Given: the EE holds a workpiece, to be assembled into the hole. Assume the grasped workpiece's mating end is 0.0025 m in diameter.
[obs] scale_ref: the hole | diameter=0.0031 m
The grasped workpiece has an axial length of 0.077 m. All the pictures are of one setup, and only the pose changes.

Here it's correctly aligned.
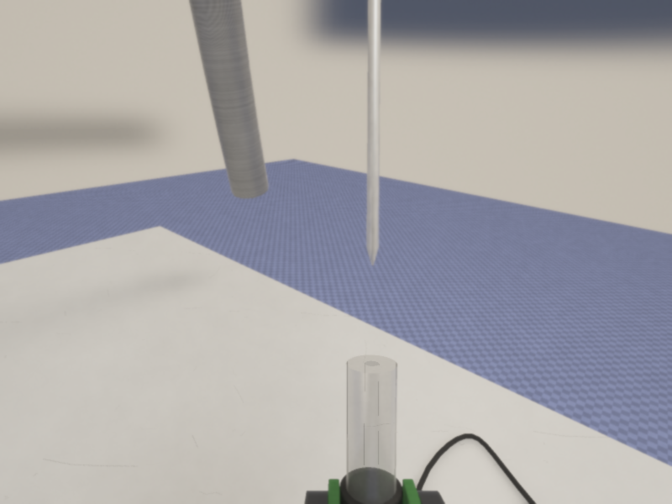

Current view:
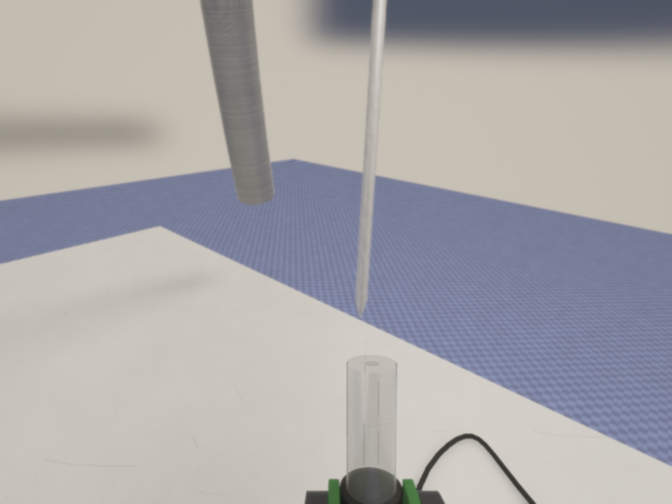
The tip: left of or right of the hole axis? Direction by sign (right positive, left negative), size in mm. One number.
-3
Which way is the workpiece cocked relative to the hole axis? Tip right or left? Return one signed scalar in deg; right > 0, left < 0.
-3.2
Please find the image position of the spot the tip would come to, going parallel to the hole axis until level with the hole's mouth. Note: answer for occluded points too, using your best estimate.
(359, 364)

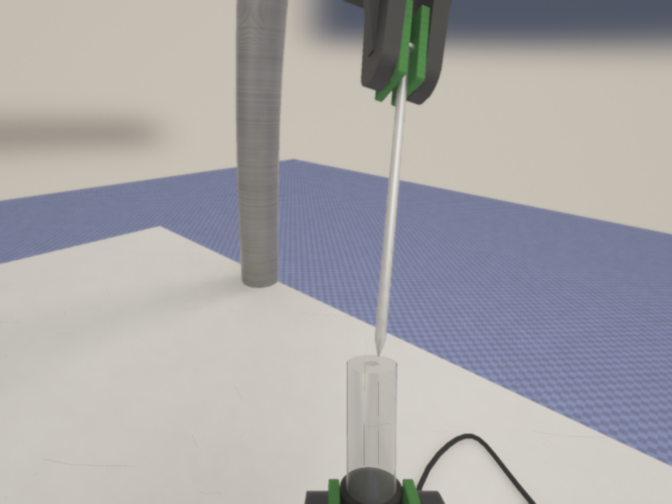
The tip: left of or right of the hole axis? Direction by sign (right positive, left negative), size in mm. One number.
1
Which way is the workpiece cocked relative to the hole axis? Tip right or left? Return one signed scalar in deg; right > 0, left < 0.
-4.8
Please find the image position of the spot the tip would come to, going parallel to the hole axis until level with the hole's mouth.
(378, 360)

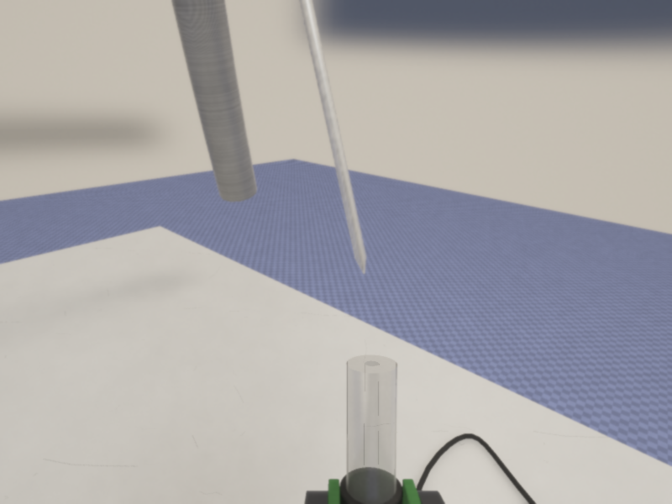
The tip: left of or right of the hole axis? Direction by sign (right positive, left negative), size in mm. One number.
-2
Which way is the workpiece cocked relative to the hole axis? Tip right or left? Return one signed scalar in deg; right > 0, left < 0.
11.9
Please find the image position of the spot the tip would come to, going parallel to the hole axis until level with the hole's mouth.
(363, 356)

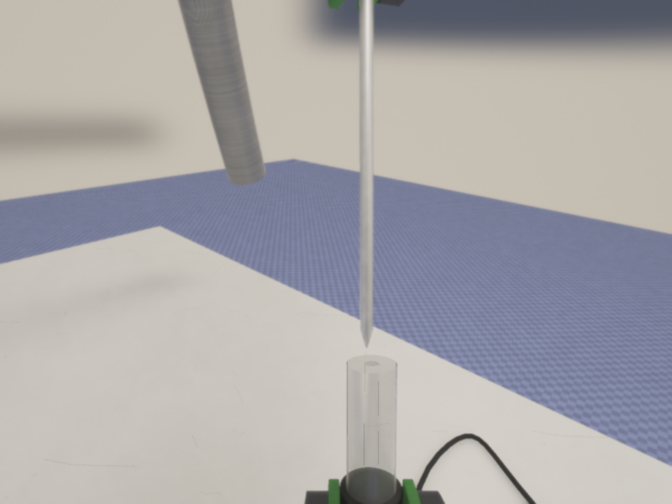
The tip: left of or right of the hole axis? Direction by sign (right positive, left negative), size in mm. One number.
-1
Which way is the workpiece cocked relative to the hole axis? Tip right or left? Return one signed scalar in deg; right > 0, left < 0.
0.4
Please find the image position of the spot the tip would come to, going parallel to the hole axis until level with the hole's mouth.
(366, 376)
